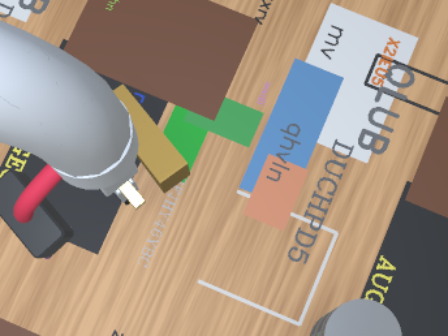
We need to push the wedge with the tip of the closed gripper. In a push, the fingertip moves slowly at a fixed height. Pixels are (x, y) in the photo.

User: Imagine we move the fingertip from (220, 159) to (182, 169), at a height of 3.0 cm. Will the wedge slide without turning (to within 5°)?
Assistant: No.

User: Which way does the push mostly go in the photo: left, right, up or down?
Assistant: left
